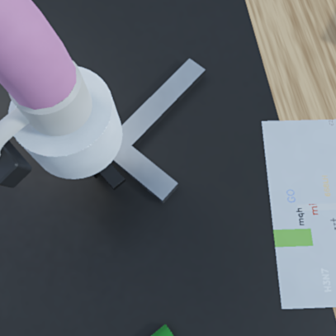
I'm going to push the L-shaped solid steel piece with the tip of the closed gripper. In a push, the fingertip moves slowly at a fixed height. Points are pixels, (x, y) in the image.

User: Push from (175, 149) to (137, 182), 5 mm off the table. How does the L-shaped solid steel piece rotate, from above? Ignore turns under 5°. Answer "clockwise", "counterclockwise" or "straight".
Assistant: clockwise
